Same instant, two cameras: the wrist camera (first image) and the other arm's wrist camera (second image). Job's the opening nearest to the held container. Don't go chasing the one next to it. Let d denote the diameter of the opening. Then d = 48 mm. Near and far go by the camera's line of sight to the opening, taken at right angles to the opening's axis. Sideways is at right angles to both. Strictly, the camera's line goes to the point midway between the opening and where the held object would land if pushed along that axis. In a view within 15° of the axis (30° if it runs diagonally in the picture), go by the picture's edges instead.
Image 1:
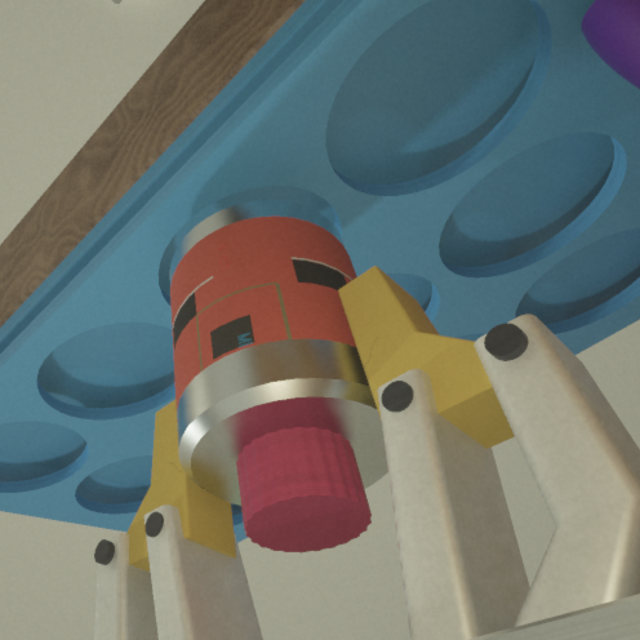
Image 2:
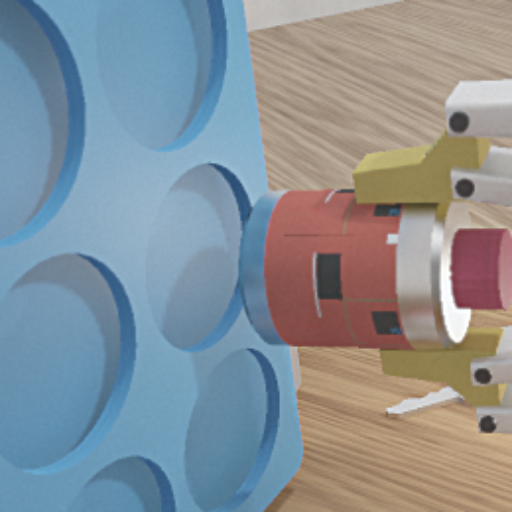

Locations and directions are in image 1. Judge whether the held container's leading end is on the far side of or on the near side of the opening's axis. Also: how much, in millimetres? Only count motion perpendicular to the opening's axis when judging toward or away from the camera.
11.1 mm to the near side

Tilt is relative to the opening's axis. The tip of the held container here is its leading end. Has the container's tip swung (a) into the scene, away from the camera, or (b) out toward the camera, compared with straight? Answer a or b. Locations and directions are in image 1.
a

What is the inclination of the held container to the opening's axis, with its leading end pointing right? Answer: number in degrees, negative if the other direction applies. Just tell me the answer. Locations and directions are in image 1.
+8

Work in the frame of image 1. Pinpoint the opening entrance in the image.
(250, 262)

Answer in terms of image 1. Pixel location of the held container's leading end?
(255, 267)

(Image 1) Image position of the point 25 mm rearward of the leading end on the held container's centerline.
(271, 348)

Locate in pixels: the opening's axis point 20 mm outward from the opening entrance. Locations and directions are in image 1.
(275, 321)

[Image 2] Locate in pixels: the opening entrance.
(205, 259)

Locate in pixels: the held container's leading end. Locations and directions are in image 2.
(268, 268)

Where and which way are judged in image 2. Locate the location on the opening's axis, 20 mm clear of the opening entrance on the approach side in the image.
(273, 270)

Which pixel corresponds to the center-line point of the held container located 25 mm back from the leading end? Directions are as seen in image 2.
(359, 269)

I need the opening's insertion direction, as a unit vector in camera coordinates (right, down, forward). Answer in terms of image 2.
[-0.91, -0.19, 0.36]

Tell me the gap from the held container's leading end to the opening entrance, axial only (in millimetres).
11.9

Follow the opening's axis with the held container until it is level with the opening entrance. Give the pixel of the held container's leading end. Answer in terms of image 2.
(229, 262)

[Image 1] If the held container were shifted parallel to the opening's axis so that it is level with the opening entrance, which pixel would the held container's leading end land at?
(241, 233)
